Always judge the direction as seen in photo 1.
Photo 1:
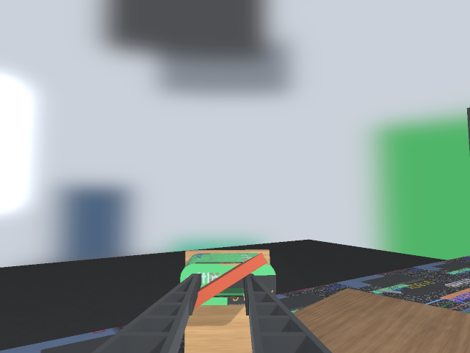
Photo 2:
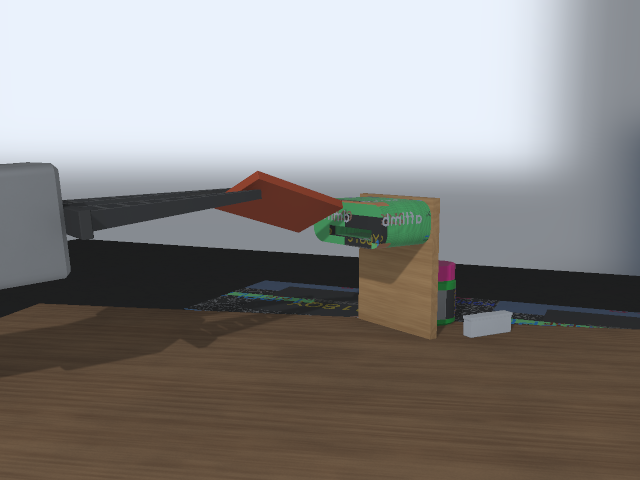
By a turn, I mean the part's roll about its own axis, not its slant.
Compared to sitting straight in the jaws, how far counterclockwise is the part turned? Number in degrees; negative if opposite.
31
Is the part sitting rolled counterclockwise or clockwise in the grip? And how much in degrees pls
31° counterclockwise
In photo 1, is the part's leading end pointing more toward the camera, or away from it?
away
